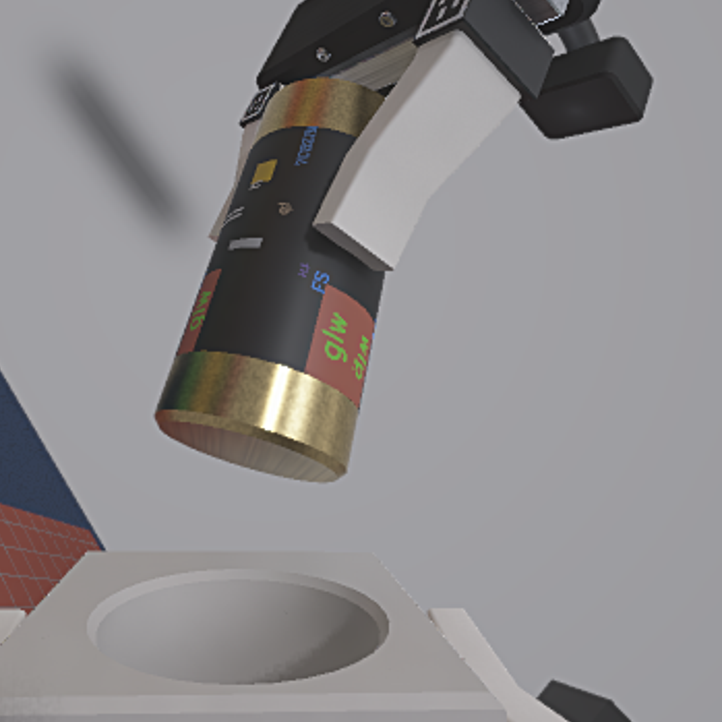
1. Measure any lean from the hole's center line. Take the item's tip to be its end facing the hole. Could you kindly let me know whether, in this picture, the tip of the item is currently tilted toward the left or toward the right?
The tip is tilted toward the left.
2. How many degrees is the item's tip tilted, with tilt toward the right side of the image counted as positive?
-15°
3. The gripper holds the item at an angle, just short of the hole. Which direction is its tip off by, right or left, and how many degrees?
Left, 15 degrees
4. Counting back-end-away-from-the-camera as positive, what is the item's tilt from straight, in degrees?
15 degrees
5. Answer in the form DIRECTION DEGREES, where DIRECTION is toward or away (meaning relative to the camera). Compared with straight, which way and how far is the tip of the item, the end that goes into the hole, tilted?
toward 15
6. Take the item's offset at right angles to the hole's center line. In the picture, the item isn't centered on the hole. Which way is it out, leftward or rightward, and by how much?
Rightward, 0.7 mm
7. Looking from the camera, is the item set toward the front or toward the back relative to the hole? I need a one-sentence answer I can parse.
It is set toward the back.
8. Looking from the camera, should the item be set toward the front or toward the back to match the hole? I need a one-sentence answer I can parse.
It should be set toward the front.
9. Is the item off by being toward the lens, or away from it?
Away from the lens, 13.3 mm.
